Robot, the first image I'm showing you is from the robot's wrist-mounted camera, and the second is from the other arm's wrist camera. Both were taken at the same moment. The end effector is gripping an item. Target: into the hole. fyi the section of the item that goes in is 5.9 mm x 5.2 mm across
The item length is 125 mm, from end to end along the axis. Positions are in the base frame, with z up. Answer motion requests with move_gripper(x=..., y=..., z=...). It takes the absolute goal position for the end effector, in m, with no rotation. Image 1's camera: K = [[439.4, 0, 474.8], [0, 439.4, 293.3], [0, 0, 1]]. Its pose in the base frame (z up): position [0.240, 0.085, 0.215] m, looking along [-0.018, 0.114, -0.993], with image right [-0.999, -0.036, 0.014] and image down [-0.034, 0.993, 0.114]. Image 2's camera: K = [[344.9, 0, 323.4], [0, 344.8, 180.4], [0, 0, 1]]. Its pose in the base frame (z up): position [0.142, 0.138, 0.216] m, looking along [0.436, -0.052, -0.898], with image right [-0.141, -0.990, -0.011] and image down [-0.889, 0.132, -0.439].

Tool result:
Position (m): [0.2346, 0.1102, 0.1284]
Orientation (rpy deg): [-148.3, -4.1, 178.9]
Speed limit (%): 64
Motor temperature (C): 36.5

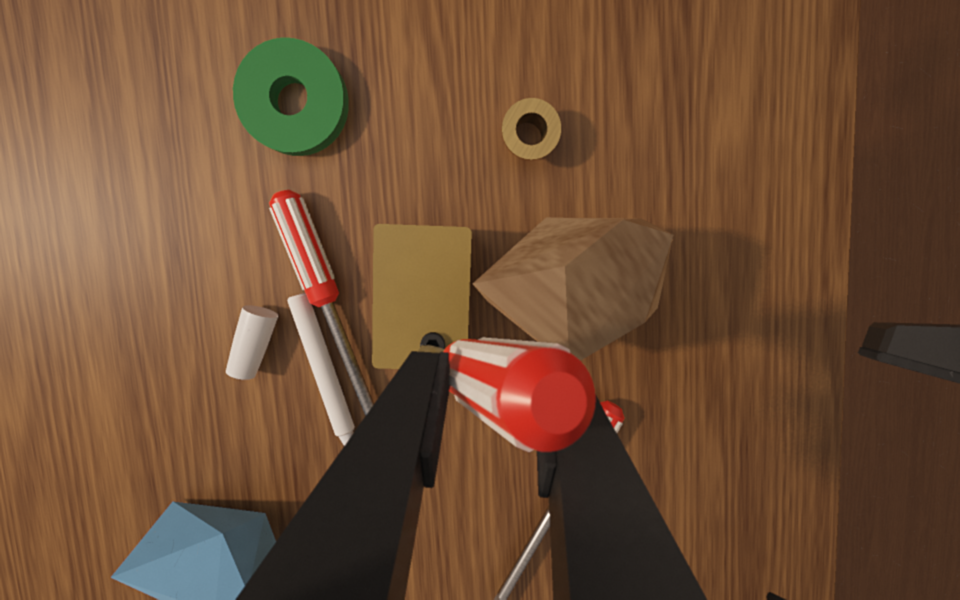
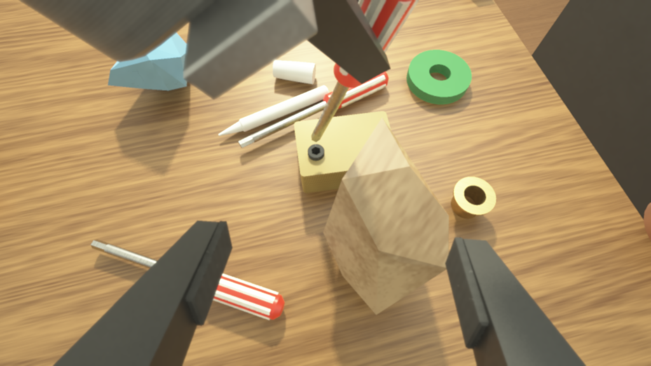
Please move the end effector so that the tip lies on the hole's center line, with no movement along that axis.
move_gripper(x=0.2325, y=0.1105, z=0.1284)

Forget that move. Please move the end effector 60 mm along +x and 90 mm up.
move_gripper(x=0.2946, y=0.1102, z=0.2184)
